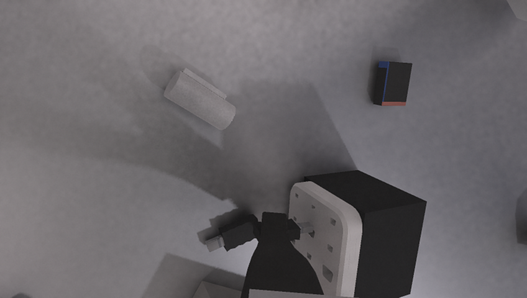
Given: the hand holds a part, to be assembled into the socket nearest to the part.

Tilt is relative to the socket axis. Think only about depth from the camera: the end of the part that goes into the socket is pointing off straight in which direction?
Toward the camera
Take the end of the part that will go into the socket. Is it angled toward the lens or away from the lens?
Toward the lens
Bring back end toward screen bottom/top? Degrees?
Toward screen bottom, 5°
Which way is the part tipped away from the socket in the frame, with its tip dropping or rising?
dropping
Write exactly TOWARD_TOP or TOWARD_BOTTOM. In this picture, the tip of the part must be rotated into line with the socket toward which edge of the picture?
TOWARD_TOP
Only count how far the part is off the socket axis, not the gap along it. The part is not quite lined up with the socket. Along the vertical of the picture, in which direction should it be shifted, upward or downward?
Downward
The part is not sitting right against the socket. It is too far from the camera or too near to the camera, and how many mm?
Too near to the camera, by 2.3 mm.
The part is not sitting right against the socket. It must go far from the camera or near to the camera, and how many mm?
Far from the camera, by 2.3 mm.
